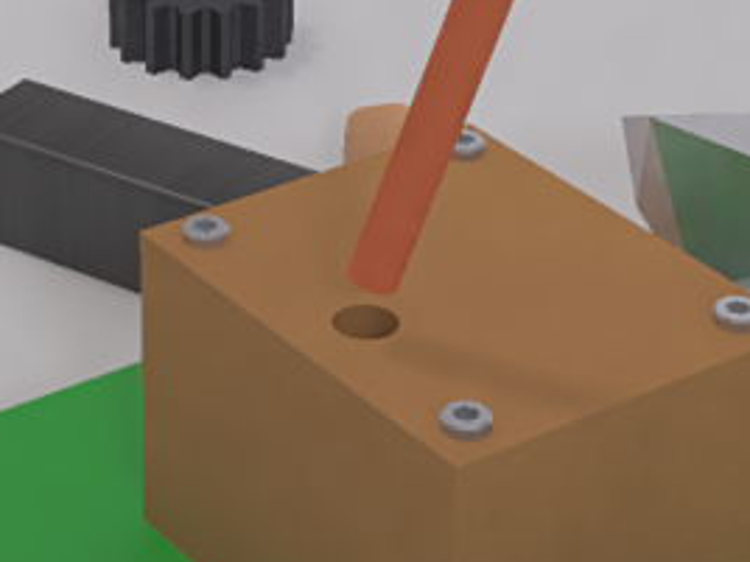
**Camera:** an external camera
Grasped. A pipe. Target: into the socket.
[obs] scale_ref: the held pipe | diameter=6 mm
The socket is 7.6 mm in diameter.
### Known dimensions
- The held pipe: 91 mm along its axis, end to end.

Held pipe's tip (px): (372, 278)
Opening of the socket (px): (365, 322)
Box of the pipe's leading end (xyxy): [346, 261, 398, 295]
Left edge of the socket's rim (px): (331, 320)
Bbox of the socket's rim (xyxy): [331, 304, 399, 340]
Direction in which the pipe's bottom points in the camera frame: [-0.26, 0.79, 0.55]
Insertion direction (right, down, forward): [0.02, 0.86, 0.51]

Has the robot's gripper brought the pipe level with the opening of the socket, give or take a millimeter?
No
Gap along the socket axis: 7.4 mm
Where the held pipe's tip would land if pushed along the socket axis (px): (370, 335)

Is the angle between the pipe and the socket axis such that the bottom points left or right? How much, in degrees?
16° left

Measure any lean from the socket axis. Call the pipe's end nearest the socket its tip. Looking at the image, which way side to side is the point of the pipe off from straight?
Left

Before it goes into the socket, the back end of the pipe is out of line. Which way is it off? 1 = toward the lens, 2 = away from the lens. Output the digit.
1

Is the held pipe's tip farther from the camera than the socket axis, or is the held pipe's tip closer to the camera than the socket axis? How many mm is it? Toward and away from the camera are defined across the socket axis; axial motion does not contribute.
2.8 mm closer

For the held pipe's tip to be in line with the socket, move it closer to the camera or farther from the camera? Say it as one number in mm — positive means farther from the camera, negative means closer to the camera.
2.8
